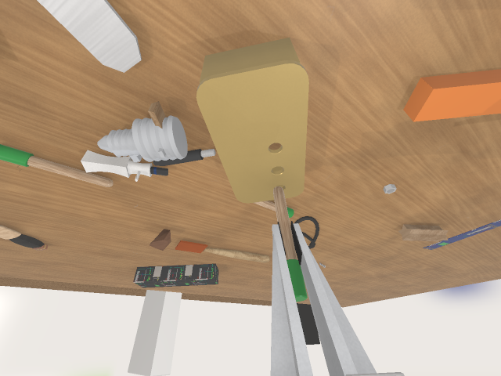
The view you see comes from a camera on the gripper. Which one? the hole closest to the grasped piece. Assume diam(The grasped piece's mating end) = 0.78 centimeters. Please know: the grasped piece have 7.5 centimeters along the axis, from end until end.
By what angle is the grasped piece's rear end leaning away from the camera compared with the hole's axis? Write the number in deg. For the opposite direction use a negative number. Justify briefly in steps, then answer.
If it were straight, the grasped piece would be seen about 53° from end-on
It's seen about 50° from end-on
Its rear end leans 53 - 50 = 3° closer to the camera, so its tip points farther from the camera
Answer: -3
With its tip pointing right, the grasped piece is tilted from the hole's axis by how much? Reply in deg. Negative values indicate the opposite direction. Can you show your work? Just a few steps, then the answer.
Tip at (277, 187)
50 mm back along its center line: (288, 252)
If it were straight, that would be at (287, 254)
The difference has a component of 1.3 px right
At about 1.71 px/mm, that's 1.3 / 1.71 = 0.8 mm
Its rear end leans asin(0.8 / 50) = 1° that way, so its tip points left
Answer: -1
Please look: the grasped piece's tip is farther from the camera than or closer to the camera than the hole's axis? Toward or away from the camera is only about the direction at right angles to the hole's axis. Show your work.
Tip at (277, 187), hole at (279, 188)
Gap along the axis ≈ 0.6 mm
Pushed straight in, it lands at (277, 187)
Its miss has a component of 1.8 px closer to the camera
Scale that way ≈ 0.8 px/mm
Offset = 1.8 / 0.8 = 2.2 mm
Answer: closer
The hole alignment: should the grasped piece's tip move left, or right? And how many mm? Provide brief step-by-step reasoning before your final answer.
Tip at (277, 187), hole at (279, 188)
Gap along the axis ≈ 0.6 mm
Pushed straight in, it lands at (277, 187)
Its miss has a component of 1.8 px left
Scale that way ≈ 1.35 px/mm
Offset = 1.8 / 1.35 = 1.3 mm
Answer: right, 1.3 mm
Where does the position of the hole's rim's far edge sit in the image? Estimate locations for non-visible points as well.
(280, 191)
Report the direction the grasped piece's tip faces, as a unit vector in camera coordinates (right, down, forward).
[-0.04, -0.75, 0.66]
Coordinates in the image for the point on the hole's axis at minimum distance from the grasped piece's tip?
(279, 189)
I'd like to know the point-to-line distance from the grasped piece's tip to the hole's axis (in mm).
2.7 mm
